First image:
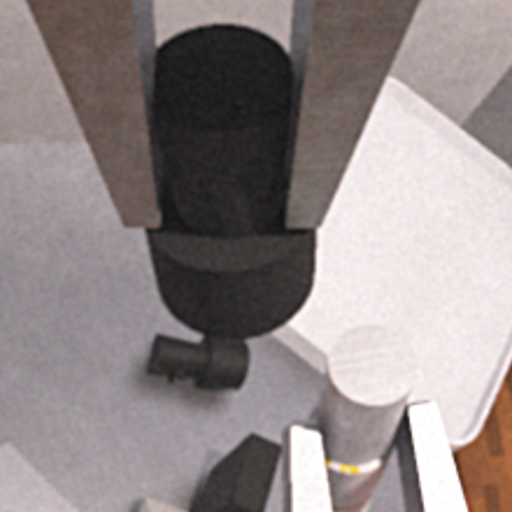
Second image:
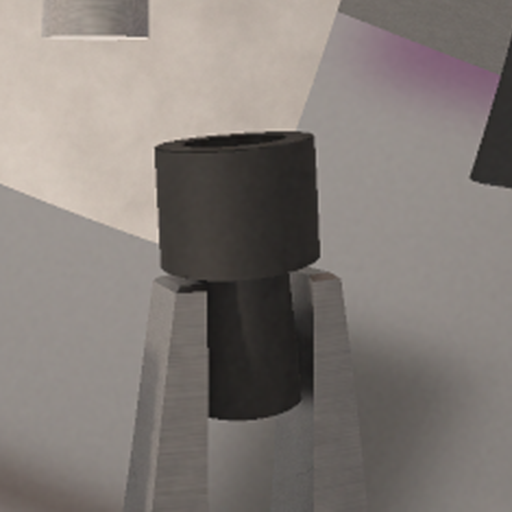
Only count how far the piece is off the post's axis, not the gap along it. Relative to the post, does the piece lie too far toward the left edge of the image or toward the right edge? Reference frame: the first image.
It lies too far toward the left edge.
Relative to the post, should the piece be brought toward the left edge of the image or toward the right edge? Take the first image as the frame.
It should be brought toward the right edge.
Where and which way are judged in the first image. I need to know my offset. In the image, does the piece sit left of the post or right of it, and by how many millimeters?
Left of it, 25.8 mm
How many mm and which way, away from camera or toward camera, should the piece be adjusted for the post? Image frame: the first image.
4.4 mm toward the camera.
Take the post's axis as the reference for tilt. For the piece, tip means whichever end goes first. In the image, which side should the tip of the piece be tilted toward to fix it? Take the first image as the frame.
Left
